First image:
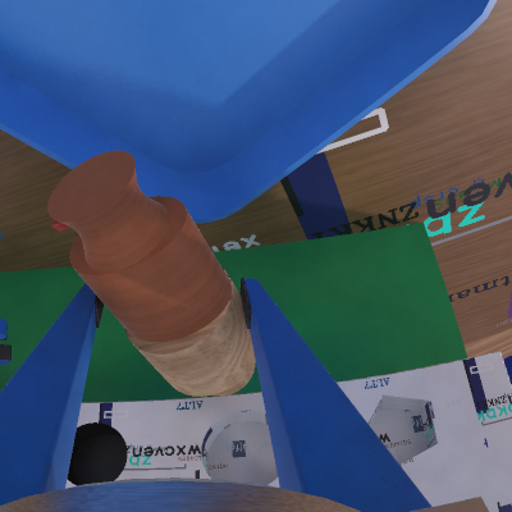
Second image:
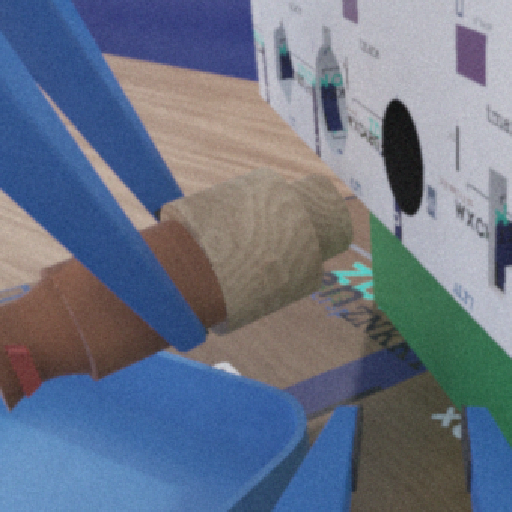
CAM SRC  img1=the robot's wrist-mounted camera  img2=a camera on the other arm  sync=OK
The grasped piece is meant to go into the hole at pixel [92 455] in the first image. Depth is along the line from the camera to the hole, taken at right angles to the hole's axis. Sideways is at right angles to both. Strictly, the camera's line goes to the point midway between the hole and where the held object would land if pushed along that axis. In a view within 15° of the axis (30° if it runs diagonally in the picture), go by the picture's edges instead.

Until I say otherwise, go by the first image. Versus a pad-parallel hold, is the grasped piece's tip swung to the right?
yes
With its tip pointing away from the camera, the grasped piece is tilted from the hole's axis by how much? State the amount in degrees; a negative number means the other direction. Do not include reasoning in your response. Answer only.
-14
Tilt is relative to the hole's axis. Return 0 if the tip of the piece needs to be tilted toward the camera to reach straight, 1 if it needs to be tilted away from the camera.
1
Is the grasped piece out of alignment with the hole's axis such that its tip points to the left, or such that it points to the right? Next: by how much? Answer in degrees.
8° right
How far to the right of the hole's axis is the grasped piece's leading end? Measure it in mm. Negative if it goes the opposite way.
+53
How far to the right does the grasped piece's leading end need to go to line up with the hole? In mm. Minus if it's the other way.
-53
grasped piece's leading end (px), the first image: (225, 369)
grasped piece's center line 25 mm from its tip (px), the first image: (195, 329)
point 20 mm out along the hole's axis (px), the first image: (71, 437)
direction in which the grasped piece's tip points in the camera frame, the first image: [0.43, 0.74, 0.53]
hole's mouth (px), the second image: (401, 158)
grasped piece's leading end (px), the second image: (330, 211)
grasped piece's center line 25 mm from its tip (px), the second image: (245, 248)
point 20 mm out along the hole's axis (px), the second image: (305, 172)
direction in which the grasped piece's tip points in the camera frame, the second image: [0.79, -0.37, 0.49]
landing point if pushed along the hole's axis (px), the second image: (342, 209)
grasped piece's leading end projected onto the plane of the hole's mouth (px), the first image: (226, 372)
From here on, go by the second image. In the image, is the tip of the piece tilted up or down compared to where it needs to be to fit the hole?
up
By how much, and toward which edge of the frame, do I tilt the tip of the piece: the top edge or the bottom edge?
13° toward the bottom edge
